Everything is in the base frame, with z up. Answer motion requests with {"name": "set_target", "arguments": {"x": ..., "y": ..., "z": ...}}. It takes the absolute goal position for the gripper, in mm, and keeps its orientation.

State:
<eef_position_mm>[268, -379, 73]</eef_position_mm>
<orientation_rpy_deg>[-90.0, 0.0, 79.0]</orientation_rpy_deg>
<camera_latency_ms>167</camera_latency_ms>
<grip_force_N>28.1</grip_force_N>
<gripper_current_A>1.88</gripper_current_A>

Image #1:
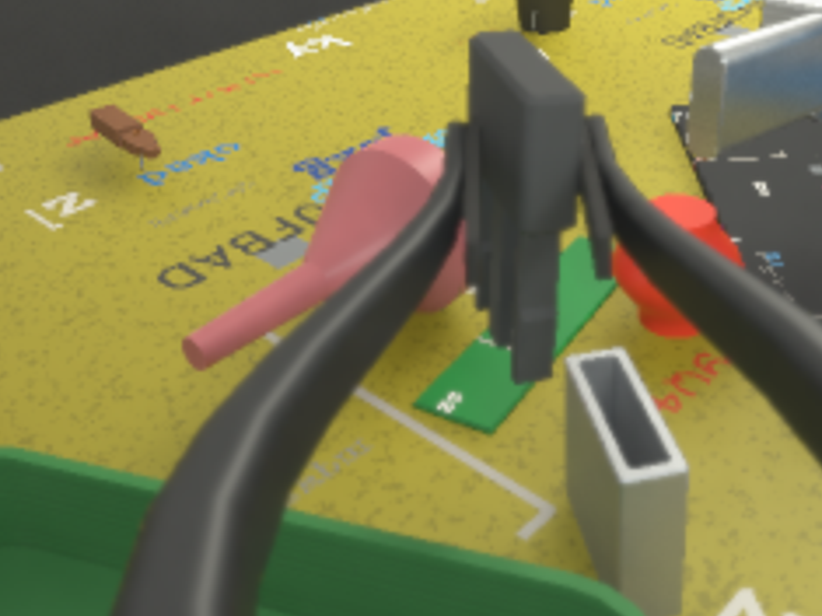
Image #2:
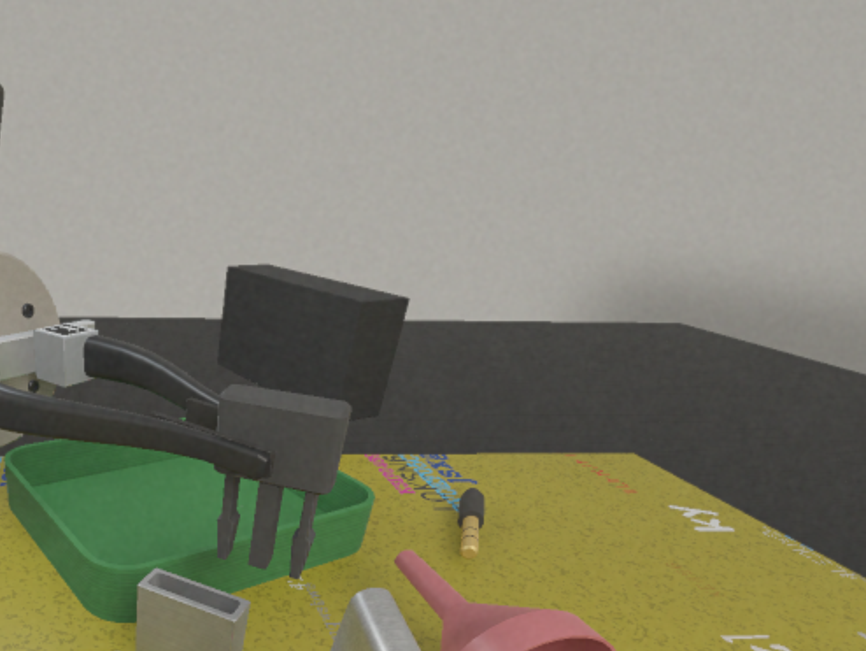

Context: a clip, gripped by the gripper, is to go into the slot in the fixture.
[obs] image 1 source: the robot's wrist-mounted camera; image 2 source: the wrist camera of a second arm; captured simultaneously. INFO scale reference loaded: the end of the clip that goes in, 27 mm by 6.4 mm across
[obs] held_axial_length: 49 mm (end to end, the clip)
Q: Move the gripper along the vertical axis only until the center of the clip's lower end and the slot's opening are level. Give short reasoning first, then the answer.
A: Now at [268, -379, 73]
Move by [0, 0, -7]
x: 268 + 0 = 268
y: -379 + 0 = -379
z: 73 - 7 = 66
So: {"name": "set_target", "arguments": {"x": 268, "y": -379, "z": 66}}
